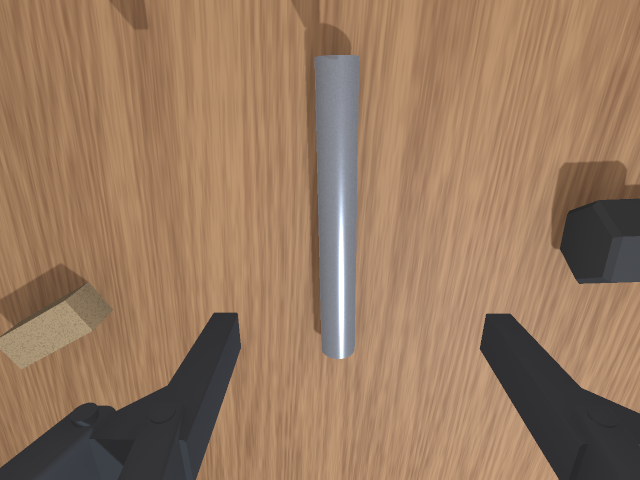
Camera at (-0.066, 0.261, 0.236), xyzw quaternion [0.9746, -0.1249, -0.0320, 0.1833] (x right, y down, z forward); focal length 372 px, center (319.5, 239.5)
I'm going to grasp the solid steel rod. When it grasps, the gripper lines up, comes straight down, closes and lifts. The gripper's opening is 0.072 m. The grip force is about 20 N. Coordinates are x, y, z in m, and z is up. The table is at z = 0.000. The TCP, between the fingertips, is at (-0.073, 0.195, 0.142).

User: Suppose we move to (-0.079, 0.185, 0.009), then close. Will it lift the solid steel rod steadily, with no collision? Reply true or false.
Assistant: true

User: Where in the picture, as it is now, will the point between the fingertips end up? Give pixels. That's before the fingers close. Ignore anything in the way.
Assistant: (336, 221)

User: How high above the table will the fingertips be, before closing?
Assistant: 0.009 m
